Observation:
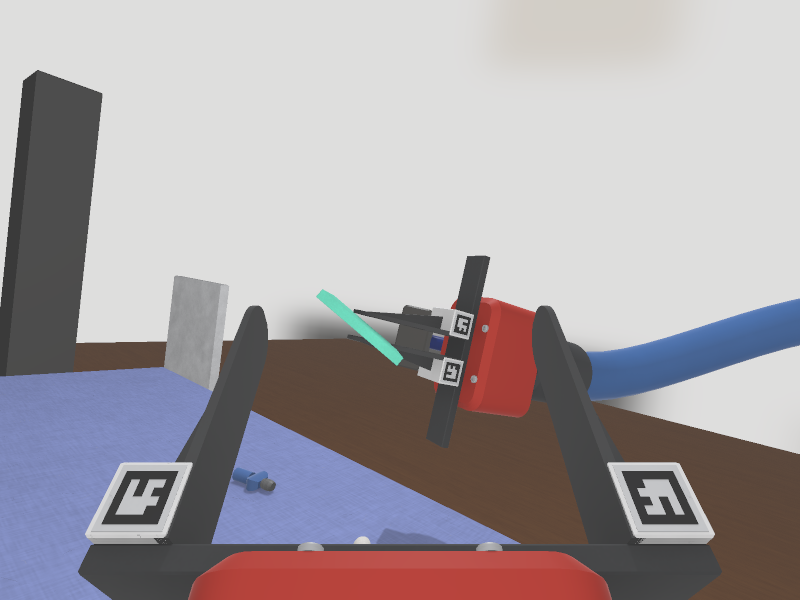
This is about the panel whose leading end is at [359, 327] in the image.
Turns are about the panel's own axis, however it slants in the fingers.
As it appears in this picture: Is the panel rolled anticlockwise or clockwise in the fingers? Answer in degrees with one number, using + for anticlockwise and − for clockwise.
-27
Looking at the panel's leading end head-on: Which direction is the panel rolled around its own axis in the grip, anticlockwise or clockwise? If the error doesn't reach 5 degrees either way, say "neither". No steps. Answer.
clockwise
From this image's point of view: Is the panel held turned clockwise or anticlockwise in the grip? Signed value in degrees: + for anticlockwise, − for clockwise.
-27
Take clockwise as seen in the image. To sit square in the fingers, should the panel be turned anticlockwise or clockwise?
anticlockwise
